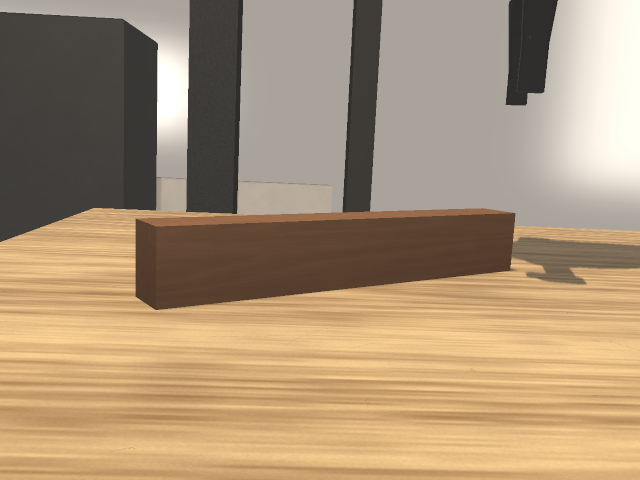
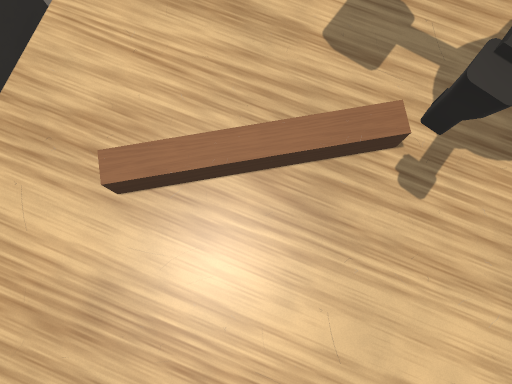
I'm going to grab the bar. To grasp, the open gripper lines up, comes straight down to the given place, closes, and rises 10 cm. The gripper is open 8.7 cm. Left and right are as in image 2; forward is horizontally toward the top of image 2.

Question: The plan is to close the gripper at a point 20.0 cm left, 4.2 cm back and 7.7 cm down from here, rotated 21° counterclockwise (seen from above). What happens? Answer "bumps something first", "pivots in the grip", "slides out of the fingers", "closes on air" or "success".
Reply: slides out of the fingers
